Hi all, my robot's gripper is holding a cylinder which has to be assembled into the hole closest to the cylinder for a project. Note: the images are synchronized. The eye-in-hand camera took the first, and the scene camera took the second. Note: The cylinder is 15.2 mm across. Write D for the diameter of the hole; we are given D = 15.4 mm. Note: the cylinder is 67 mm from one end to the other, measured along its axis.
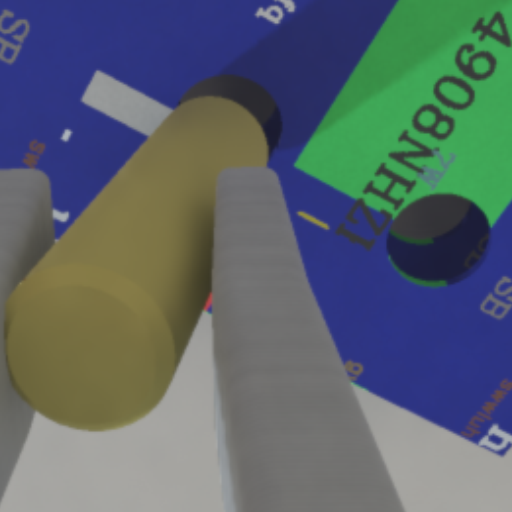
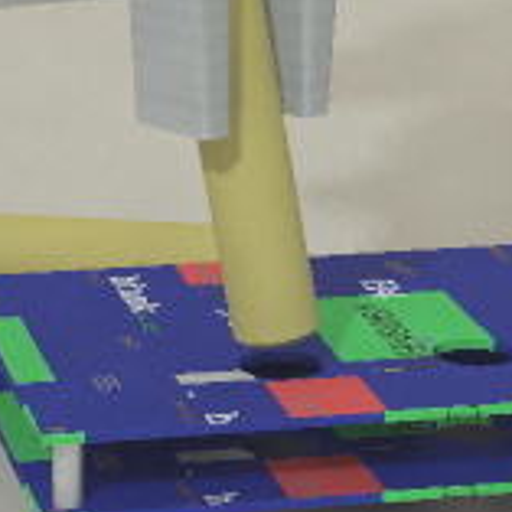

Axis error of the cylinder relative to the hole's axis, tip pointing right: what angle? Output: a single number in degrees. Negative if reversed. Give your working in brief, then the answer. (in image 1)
Tip at (213, 150)
50 mm back along its center line: (128, 282)
If it were straight, that would be at (201, 342)
The difference has a component of 74.8 px left
At about 10.37 px/mm, that's 74.8 / 10.37 = 7.2 mm
Its rear end leans asin(7.2 / 50) = 8° that way, so its tip points right
Answer: +8
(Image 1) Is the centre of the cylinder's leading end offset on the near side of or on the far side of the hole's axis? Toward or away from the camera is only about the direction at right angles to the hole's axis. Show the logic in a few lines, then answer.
Image 1: tip at (213, 150), hole at (227, 128)
Image 2: tip at (278, 336), hole at (281, 365)
Let g be the gap along the axis, d the offset away from image 1's camera, and s the offset to the right in image 1
s ≈ -1.8 mm
In image 1 it looks 3.0 mm out along the axis: 0.36 g + 0.93 d + 0.01 s = 3.0
In image 2 it looks 5.0 mm out along the axis: 0.95 g - 0.24 d + 0.21 s = 5.0
Solving: g = 5.9 mm, d = 1.0 mm
Answer: far side
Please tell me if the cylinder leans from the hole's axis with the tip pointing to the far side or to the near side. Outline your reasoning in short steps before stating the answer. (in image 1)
Tip at (213, 150)
50 mm back along its center line: (128, 282)
If it were straight, that would be at (201, 342)
The difference has a component of 52.6 px to the near side
At about 8.96 px/mm, that's 52.6 / 8.96 = 5.9 mm
Its rear end leans asin(5.9 / 50) = 7° that way, so its tip points to the far side
Answer: far side
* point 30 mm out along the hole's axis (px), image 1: (224, 220)
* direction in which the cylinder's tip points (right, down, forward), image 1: [0.15, -0.38, 0.92]
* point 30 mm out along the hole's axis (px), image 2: (284, 200)
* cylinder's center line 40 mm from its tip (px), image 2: (237, 116)
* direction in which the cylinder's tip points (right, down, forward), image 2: [0.19, 0.93, 0.33]
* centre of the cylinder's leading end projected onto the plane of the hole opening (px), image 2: (277, 368)
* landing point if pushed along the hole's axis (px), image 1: (214, 134)
